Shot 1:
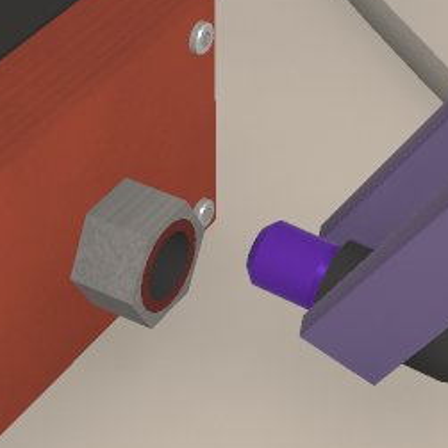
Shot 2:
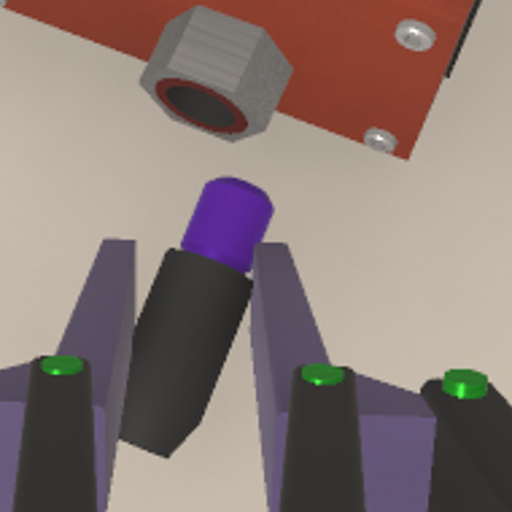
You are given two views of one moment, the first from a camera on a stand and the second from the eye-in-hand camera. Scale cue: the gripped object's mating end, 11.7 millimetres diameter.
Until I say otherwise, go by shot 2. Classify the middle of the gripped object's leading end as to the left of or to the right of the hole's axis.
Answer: Right
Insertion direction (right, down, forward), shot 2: [0.43, -0.87, 0.23]

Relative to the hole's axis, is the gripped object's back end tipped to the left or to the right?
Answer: Right

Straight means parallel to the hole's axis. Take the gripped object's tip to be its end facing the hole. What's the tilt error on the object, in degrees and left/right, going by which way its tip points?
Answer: 3° left
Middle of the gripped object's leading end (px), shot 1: (258, 248)
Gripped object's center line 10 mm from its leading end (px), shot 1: (312, 272)
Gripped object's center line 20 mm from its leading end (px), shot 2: (196, 303)
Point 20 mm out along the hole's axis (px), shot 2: (149, 213)

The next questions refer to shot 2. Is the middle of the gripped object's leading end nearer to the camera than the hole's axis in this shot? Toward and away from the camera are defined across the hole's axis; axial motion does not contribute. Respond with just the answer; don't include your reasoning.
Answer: Yes

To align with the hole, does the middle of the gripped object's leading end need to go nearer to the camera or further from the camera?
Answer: Further
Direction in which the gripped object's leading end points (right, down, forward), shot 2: [0.39, -0.91, 0.14]
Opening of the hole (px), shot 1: (168, 265)
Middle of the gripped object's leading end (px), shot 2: (243, 187)
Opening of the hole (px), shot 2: (200, 106)
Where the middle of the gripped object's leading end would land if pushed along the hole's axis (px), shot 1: (207, 228)
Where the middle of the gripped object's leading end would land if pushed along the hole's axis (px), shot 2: (268, 133)

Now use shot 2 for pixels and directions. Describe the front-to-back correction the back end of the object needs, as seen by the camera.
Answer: Leaning toward the camera

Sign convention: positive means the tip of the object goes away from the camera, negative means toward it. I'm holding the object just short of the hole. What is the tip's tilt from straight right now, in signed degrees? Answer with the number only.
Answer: -5
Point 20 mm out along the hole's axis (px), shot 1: (274, 308)
